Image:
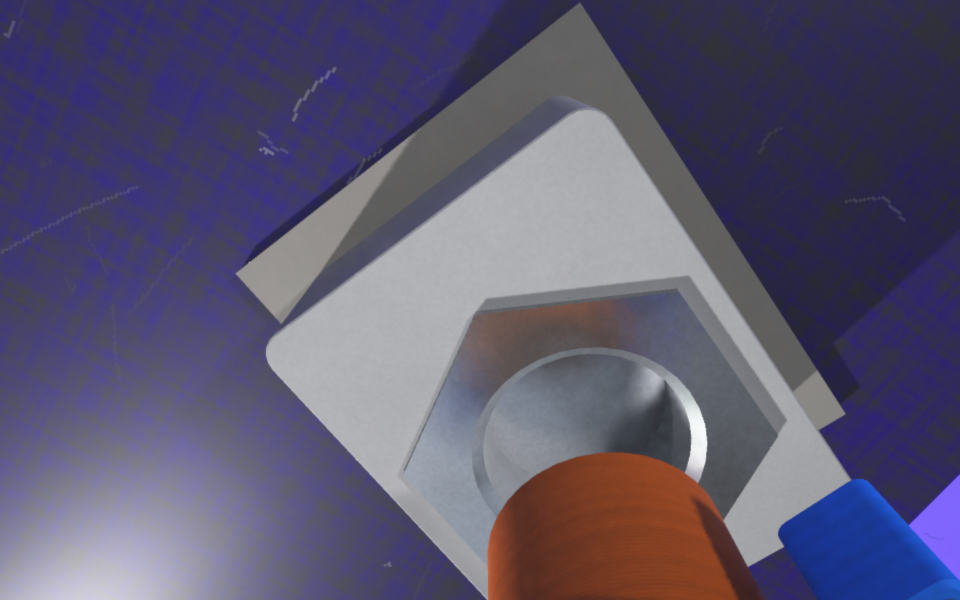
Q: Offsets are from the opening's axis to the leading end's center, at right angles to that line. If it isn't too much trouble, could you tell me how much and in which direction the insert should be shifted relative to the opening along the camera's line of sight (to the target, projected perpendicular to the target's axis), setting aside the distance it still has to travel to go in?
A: 1.6 mm away from the camera
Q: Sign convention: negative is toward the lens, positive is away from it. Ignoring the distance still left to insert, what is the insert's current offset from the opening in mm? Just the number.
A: -1.6
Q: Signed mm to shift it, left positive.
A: -1.4 mm
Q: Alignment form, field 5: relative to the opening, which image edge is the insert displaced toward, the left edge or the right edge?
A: Left edge
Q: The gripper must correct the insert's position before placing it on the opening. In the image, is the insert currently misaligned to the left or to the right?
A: To the left
